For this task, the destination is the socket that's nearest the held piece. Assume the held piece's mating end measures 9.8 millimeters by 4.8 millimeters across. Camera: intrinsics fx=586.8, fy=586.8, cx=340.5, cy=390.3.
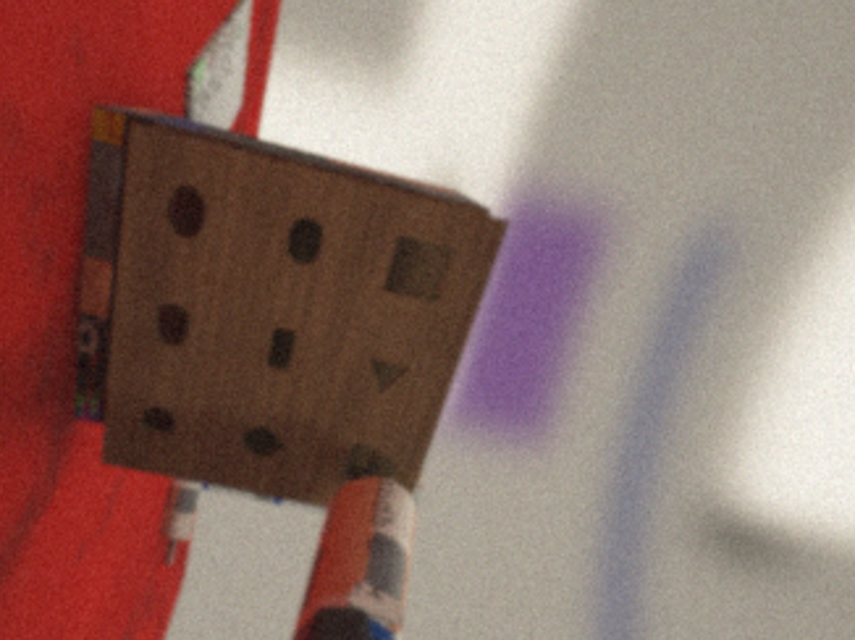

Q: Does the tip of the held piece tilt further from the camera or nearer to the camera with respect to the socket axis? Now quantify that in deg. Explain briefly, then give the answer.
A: Tip at (379, 469)
30 mm back along its center line: (362, 552)
If it were straight, that would be at (388, 541)
The difference has a component of 10.3 px further from the camera
At about 3.55 px/mm, that's 10.3 / 3.55 = 2.9 mm
Its rear end leans asin(2.9 / 30) = 6° that way, so its tip points nearer to the camera
Final answer: nearer, 6 degrees
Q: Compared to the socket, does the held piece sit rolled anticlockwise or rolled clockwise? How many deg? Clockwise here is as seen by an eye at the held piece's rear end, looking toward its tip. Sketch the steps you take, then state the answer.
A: Across its tip, its midline runs from (371, 465) to (386, 473)
Matched to the socket, that would run from (371, 466) to (387, 471)
So it's rolled about 13° clockwise
Final answer: clockwise, 13 degrees
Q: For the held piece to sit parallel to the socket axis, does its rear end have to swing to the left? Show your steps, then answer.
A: Tip at (379, 469)
30 mm back along its center line: (362, 552)
If it were straight, that would be at (388, 541)
The difference has a component of 26.0 px to the left
At about 4.45 px/mm, that's 26.0 / 4.45 = 5.8 mm
Its rear end leans asin(5.8 / 30) = 11° that way, so its tip points to the right
Final answer: no
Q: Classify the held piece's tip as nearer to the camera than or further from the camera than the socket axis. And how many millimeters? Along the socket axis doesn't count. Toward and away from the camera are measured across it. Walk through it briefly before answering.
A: Tip at (379, 469), socket at (359, 463)
Gap along the axis ≈ 1.4 mm
Pushed straight in, it lands at (378, 466)
Its miss has a component of 4.8 px further from the camera
Scale that way ≈ 3.15 px/mm
Offset = 4.8 / 3.15 = 1.5 mm
Final answer: further, 1.5 mm
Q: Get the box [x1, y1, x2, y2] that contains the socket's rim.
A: [345, 444, 374, 481]
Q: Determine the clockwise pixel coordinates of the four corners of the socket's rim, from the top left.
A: (354, 444), (374, 449), (364, 481), (345, 477)
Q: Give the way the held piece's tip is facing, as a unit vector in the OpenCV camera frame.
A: [0.18, -0.51, 0.84]
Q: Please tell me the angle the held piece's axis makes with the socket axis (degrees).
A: 13 degrees
